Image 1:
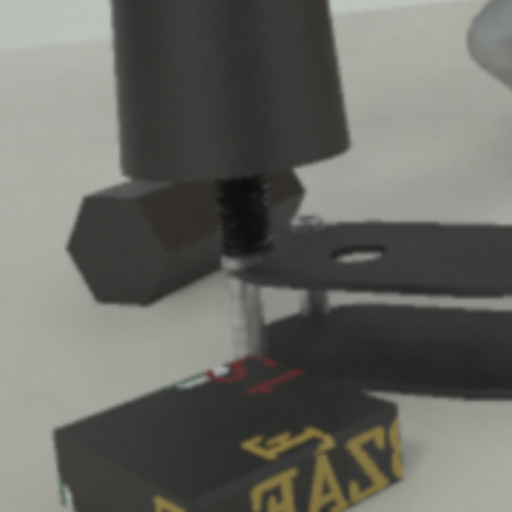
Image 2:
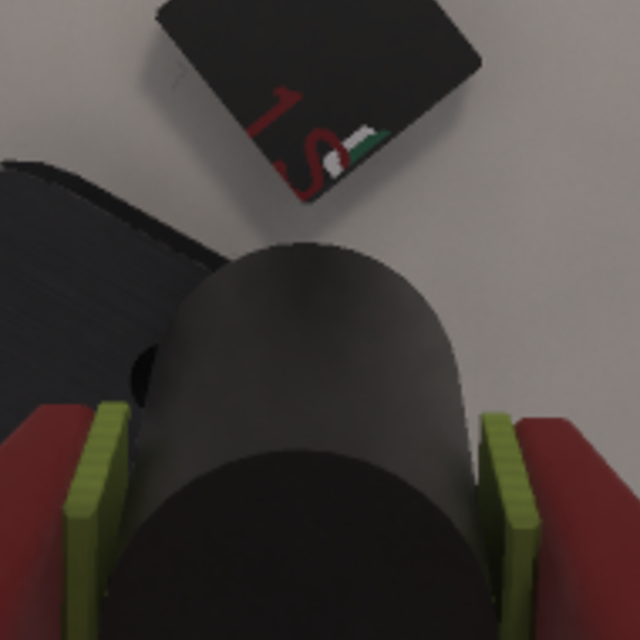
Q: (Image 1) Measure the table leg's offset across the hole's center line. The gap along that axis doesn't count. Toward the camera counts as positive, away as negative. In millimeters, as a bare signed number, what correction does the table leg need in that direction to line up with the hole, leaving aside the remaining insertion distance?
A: -1.3

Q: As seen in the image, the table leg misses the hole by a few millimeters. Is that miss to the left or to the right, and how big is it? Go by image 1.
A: To the left, 16.0 mm

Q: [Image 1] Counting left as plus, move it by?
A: -16.0 mm
